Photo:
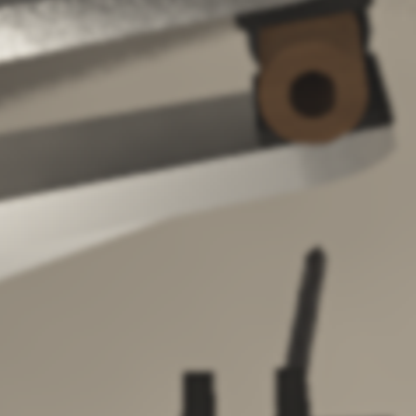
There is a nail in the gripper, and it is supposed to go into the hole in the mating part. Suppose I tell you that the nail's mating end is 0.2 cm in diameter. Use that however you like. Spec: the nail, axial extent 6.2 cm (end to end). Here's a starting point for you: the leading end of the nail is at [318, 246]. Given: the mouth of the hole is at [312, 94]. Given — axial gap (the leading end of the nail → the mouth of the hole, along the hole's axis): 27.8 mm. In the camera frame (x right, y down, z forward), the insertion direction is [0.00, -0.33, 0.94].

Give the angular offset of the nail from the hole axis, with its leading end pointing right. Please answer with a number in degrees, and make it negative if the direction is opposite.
5.1

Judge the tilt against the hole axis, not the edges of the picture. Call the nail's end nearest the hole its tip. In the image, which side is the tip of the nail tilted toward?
Right

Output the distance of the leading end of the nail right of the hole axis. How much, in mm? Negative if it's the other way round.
-0.4

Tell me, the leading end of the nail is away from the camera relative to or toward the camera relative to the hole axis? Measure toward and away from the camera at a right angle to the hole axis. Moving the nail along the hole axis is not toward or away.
away

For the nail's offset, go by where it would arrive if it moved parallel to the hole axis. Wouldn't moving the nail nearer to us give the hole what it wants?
Yes
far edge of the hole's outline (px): [314, 118]
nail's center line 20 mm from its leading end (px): [301, 341]
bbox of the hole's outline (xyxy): [287, 70, 338, 118]
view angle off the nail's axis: 22.1°
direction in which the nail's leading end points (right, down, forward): [0.09, -0.35, 0.93]
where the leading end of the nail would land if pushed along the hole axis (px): [312, 145]
